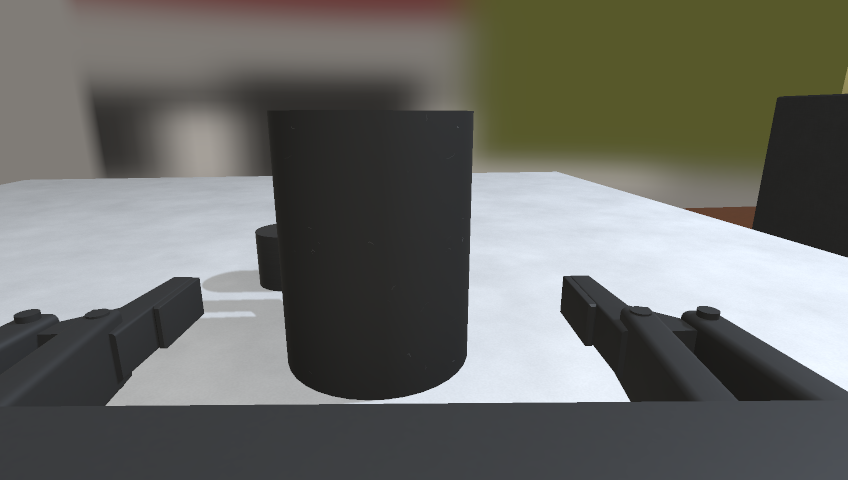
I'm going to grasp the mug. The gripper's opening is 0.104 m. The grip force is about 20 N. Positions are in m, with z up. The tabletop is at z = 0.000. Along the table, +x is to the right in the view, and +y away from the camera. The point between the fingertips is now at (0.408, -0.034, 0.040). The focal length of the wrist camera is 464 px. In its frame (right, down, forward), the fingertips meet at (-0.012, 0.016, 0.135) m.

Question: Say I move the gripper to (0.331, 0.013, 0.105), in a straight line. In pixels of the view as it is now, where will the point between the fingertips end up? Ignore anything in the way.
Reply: (172, 73)

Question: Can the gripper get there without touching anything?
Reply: No
